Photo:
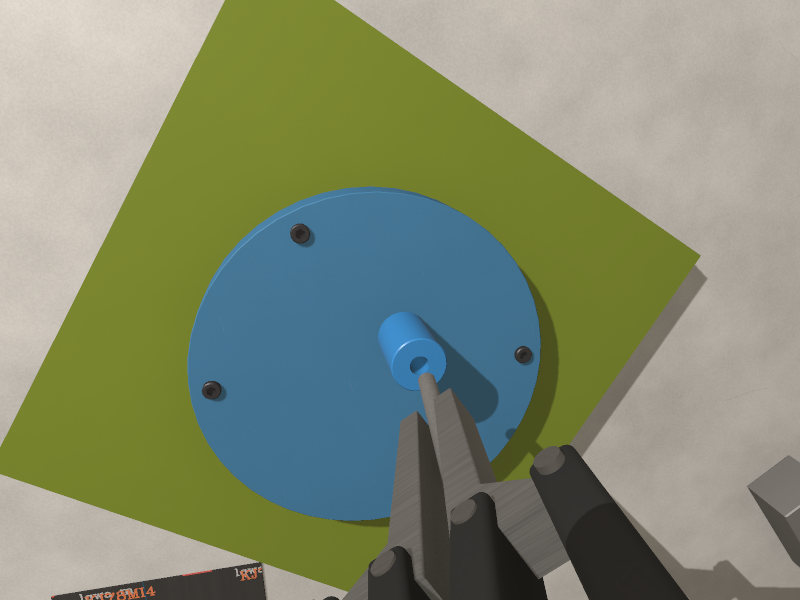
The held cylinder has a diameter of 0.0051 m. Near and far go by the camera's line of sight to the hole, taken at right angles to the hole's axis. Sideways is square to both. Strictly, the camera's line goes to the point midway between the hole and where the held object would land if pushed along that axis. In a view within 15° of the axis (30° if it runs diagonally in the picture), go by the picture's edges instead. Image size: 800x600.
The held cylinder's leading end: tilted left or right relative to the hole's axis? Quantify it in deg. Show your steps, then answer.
Leading end at (426, 380)
10 mm back along its center line: (431, 396)
If it were straight, that would be at (435, 395)
The difference has a component of 4.0 px left
At about 3.61 px/mm, that's 4.0 / 3.61 = 1.1 mm
Its rear end leans asin(1.1 / 10) = 6° that way, so its leading end points right
=> right, 6 degrees

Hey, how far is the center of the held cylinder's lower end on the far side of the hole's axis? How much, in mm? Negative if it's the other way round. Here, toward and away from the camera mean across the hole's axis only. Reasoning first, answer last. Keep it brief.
Leading end at (426, 380), hole at (419, 365)
Gap along the axis ≈ 15.0 mm
Pushed straight in, it lands at (415, 360)
Its miss has a component of 6.7 px to the near side
Scale that way ≈ 2.82 px/mm
Offset = 6.7 / 2.82 = 2.4 mm
=> -2.4

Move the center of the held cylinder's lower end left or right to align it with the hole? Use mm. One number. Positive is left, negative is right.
-0.3

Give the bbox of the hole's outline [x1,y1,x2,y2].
[409, 356, 429, 374]

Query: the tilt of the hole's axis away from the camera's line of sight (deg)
27 degrees

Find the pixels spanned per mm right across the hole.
3.1

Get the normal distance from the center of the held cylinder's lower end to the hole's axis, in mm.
2.4 mm
